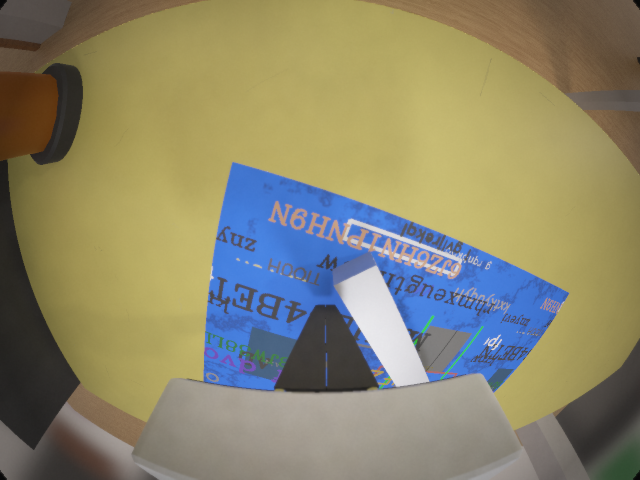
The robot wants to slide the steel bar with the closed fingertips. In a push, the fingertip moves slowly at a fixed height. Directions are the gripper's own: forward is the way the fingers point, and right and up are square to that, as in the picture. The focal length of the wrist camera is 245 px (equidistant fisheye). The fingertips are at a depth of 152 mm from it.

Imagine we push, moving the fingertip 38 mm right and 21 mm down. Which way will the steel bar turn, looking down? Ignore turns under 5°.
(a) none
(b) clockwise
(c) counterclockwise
b
